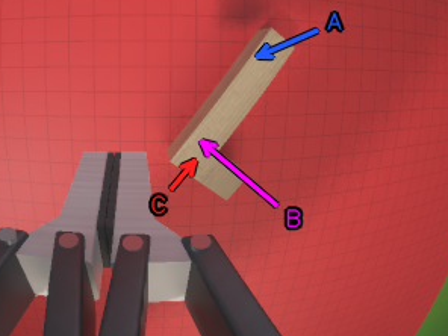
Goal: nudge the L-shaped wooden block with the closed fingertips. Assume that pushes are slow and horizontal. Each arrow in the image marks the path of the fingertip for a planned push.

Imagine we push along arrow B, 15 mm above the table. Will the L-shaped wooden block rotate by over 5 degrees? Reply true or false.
true
